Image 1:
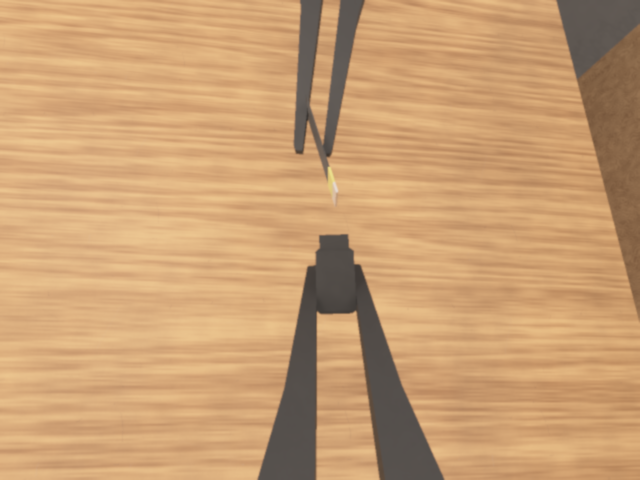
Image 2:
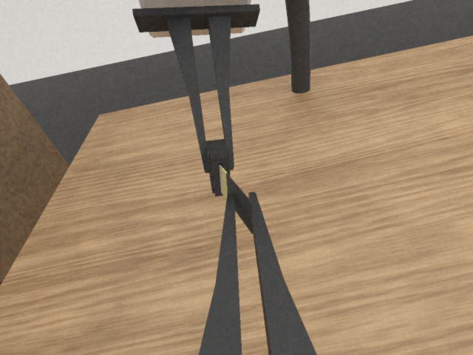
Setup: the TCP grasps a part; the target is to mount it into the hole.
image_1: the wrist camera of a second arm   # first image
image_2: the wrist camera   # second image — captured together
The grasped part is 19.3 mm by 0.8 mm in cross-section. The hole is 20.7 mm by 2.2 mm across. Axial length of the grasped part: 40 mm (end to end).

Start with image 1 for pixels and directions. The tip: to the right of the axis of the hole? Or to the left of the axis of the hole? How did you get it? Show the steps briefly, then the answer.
Tip at [336, 200], hole at [332, 240]
Gap along the axis ≈ 14.5 mm
Pushed straight in, it lands at [337, 237]
Its miss has a component of 5.1 px to the right
Scale that way ≈ 2.56 px/mm
Offset = 5.1 / 2.56 = 2.0 mm
Final answer: right

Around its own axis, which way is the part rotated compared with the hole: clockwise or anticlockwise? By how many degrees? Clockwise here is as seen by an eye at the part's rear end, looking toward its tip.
0°

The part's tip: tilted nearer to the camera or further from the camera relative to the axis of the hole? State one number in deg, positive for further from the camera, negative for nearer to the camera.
-2

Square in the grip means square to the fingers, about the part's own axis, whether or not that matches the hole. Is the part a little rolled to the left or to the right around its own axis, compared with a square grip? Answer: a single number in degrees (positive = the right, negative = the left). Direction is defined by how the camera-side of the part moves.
-1

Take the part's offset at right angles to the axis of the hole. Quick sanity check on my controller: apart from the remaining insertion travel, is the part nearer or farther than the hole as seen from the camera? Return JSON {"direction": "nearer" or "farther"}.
{"direction": "nearer"}

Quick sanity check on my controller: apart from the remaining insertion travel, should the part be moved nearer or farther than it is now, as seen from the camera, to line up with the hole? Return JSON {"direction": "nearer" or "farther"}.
{"direction": "farther"}

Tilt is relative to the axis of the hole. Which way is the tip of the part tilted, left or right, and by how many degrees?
Right, 15 degrees

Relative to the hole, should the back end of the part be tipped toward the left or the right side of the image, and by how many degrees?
Toward the right side, 15 degrees

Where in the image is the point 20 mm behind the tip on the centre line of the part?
[321, 153]

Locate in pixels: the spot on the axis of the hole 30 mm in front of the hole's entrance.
[330, 168]

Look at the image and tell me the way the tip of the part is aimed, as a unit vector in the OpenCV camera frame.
[0.28, 0.94, -0.18]

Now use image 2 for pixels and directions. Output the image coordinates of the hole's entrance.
[221, 177]

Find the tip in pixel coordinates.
[220, 179]

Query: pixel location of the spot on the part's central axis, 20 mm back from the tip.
[234, 196]

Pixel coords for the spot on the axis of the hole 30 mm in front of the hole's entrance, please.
[228, 204]

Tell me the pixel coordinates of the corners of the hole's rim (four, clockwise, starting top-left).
[218, 164], [222, 163], [224, 190], [220, 190]

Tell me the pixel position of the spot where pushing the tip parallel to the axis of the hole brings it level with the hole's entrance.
[218, 167]
